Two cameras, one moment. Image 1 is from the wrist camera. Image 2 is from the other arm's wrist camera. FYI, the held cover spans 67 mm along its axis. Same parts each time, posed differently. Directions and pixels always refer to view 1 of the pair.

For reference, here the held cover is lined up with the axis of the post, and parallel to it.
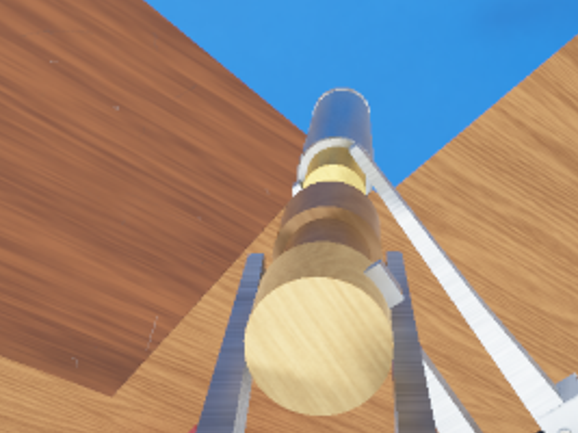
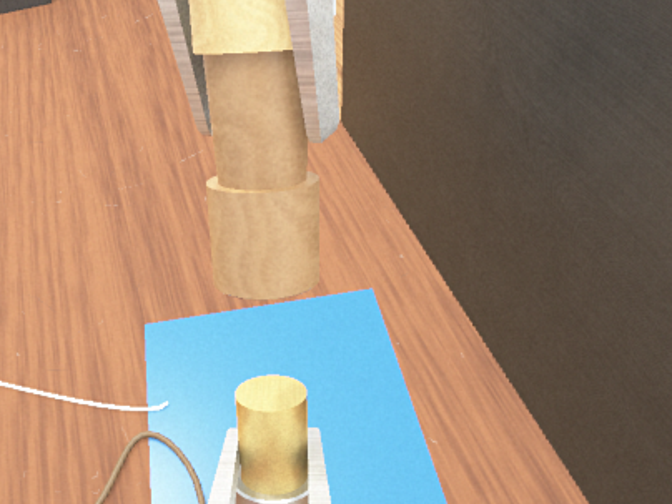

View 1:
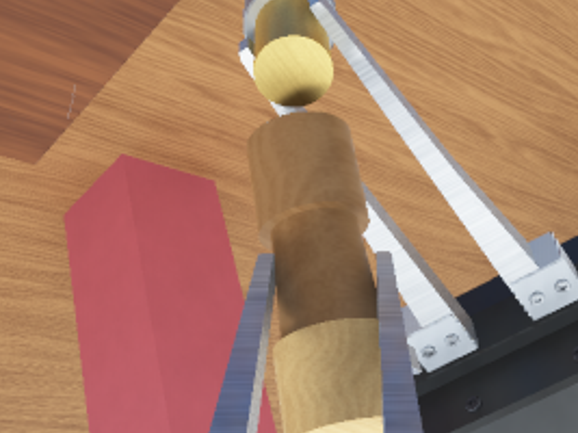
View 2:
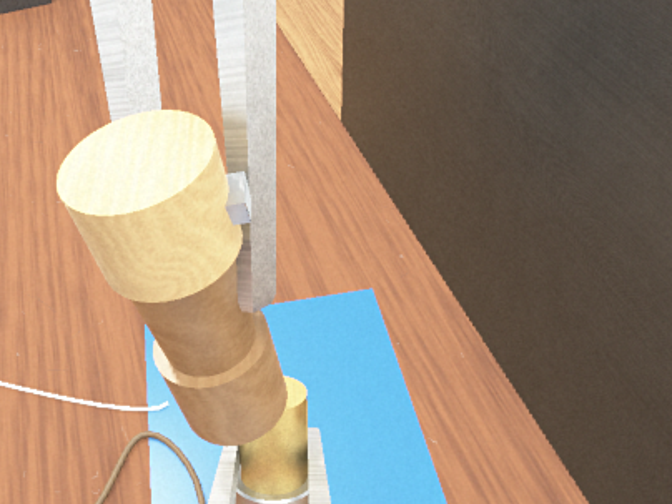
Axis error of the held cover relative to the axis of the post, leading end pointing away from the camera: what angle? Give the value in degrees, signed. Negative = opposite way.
-26
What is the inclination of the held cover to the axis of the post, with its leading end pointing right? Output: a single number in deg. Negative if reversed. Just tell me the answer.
-6

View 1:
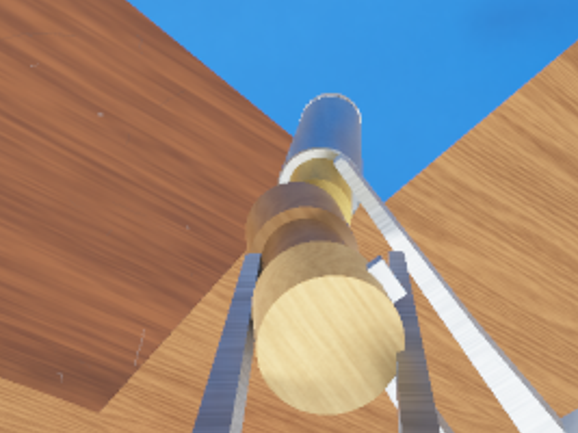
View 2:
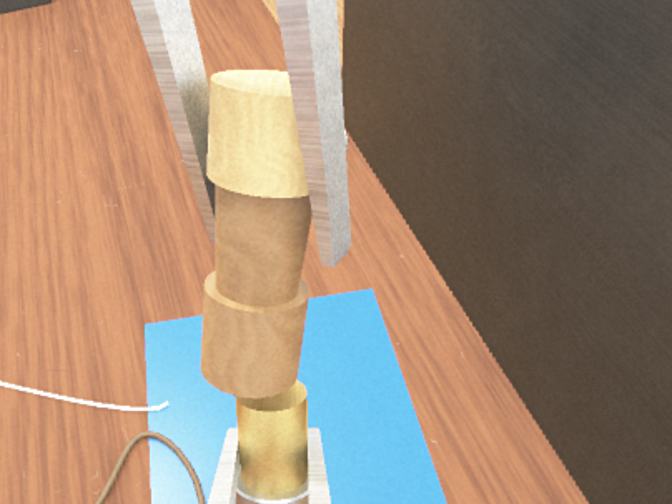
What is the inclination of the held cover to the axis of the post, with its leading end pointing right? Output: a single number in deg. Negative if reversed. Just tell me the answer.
-9

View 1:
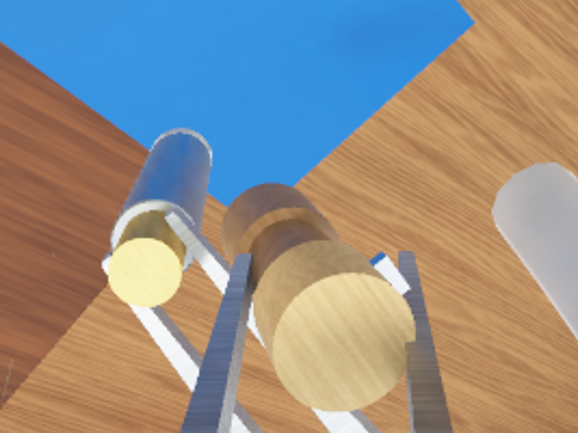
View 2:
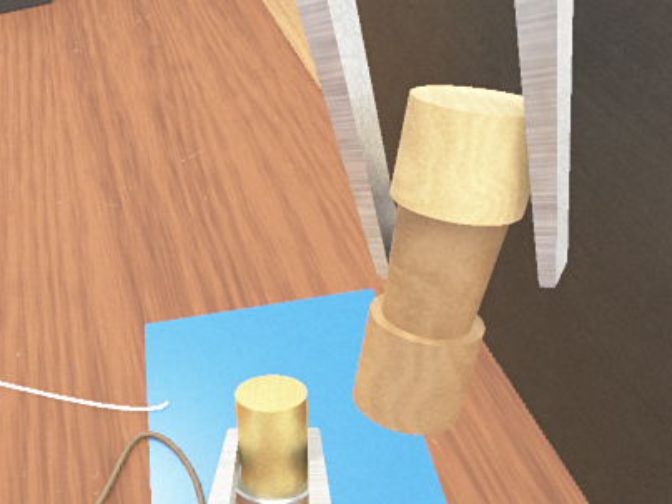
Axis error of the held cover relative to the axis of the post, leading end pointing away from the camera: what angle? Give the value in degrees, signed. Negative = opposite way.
2
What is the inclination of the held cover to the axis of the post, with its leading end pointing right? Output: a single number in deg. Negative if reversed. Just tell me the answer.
-9
